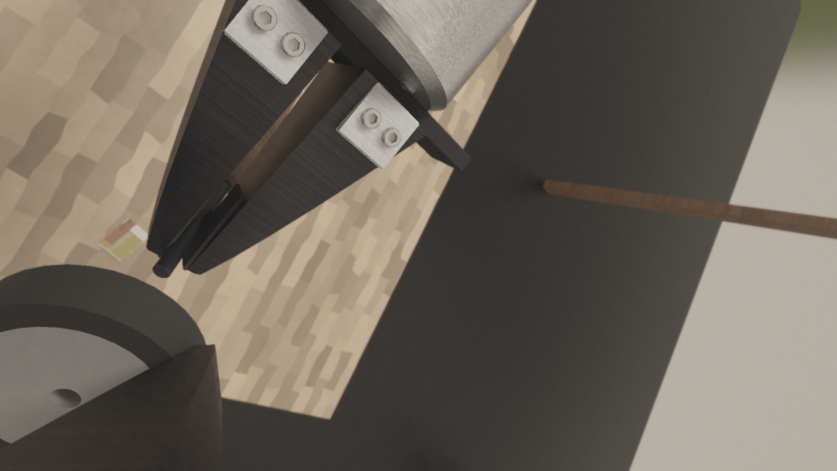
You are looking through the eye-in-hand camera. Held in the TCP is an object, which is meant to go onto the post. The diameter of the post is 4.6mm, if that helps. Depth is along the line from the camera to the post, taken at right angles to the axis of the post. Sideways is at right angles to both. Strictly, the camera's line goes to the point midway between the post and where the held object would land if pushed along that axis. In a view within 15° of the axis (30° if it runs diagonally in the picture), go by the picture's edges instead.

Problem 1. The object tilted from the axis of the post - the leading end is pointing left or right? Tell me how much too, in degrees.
Left, 2 degrees
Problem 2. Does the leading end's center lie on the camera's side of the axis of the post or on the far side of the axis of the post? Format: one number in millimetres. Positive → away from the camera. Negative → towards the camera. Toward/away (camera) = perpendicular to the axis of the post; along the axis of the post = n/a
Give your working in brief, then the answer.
Leading end at (97, 350), post at (160, 272)
Gap along the axis ≈ 24.8 mm
Pushed straight on, it lands at (153, 274)
Its miss has a component of 5.6 px away from the camera
Scale that way ≈ 2.59 px/mm
Offset = 5.6 / 2.59 = 2.2 mm
=> 2.2
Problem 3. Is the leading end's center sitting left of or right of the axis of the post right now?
Left
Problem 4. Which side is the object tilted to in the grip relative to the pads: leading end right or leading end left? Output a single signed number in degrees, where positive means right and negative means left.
-6
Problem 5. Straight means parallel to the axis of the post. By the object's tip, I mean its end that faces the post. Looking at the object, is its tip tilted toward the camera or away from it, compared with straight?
away
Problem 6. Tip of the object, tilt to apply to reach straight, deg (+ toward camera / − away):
12°
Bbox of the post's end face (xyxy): [151, 265, 169, 279]
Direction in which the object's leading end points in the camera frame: [-0.14, -0.49, 0.86]
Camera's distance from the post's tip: 13.8 cm
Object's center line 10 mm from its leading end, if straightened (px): (67, 390)
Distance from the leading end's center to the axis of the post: 2.4 mm
